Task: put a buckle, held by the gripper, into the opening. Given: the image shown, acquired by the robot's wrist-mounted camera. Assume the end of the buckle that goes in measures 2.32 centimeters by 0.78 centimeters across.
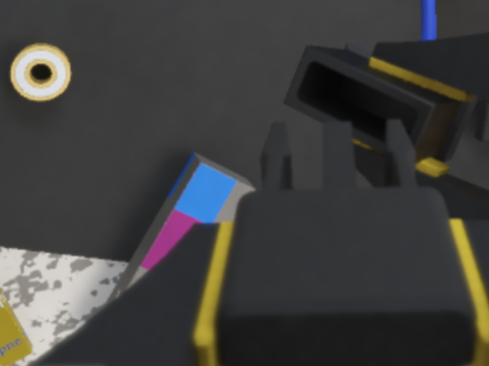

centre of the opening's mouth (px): [355, 104]
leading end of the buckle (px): [336, 141]
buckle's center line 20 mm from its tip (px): [340, 210]
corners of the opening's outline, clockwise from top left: [310, 58], [420, 110], [402, 152], [294, 98]
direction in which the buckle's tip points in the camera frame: [-0.01, -0.36, 0.93]
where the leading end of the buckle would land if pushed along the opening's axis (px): [370, 134]
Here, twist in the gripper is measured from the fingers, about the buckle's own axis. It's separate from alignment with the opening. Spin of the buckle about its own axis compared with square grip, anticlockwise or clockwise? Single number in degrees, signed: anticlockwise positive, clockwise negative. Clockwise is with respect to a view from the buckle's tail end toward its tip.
1
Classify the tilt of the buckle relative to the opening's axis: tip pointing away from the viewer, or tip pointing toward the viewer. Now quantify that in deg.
19° away
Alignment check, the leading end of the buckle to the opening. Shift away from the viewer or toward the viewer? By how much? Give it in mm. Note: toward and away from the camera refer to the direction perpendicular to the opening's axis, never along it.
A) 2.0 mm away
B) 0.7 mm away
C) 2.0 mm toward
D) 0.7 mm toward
A
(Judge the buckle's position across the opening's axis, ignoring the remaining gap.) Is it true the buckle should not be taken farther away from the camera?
No
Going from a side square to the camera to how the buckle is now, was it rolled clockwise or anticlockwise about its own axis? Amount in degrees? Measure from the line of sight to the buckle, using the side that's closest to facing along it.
1° clockwise
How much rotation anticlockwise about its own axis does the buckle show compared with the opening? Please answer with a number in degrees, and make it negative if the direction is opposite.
21
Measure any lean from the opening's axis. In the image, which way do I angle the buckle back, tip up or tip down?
Tip down
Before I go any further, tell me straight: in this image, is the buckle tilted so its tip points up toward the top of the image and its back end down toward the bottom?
Yes
